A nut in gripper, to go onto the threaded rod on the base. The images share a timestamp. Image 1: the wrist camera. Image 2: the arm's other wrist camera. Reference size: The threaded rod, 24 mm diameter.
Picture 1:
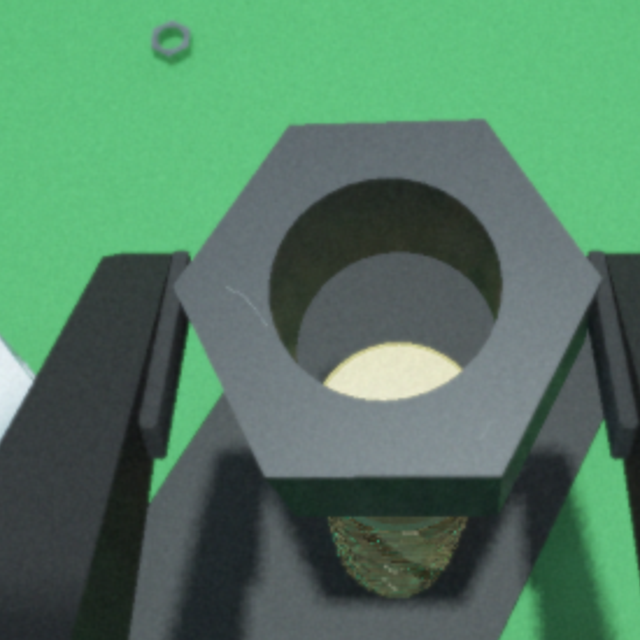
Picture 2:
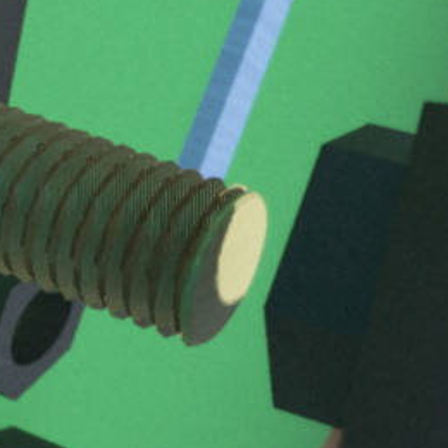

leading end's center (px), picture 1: (397,346)
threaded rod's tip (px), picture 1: (399,431)
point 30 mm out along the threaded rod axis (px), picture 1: (401,364)
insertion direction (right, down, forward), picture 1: [0.00, 0.51, 0.86]
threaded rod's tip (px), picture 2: (231,269)
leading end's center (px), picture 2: (322,255)
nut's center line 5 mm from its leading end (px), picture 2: (354,264)
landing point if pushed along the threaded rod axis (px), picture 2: (256,232)
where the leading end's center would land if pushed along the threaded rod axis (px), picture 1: (396,371)

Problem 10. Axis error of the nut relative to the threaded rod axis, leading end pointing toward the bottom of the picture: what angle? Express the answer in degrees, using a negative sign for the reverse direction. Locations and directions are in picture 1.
2

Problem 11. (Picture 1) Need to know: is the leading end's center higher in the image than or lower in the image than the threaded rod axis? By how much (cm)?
higher, 0.8 cm

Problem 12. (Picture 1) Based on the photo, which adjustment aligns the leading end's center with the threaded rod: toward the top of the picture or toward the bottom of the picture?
down

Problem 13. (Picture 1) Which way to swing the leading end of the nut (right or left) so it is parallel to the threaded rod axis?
left

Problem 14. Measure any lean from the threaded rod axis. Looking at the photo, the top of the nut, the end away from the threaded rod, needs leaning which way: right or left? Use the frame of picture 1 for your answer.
right

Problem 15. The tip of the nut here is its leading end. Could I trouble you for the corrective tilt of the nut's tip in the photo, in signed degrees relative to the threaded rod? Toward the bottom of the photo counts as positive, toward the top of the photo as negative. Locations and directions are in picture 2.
-4°
